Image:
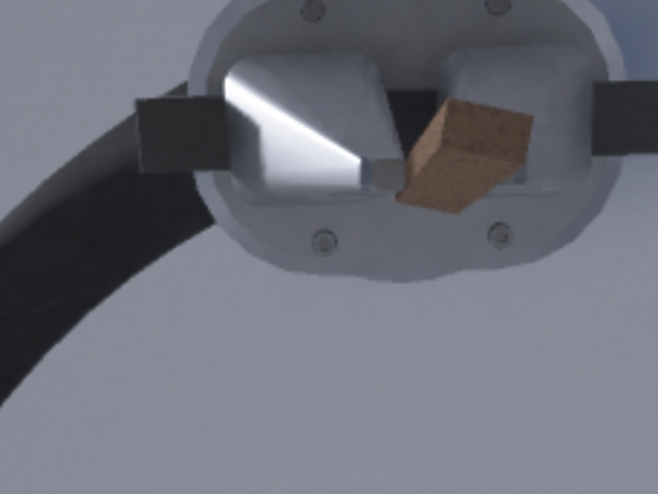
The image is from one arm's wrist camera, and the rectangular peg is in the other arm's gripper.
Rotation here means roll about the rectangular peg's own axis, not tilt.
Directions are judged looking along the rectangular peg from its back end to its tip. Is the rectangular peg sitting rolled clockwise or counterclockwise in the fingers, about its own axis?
counterclockwise
